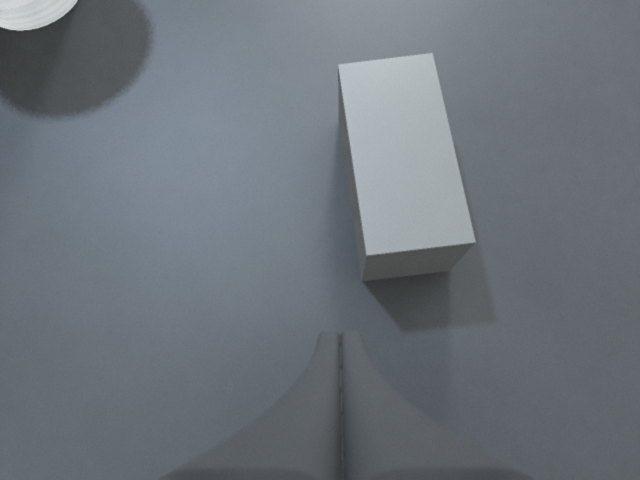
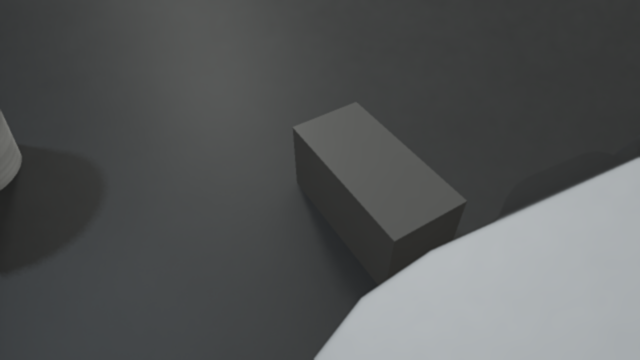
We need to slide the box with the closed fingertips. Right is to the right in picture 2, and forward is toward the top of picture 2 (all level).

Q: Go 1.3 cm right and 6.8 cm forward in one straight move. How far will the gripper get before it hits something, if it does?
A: All the way
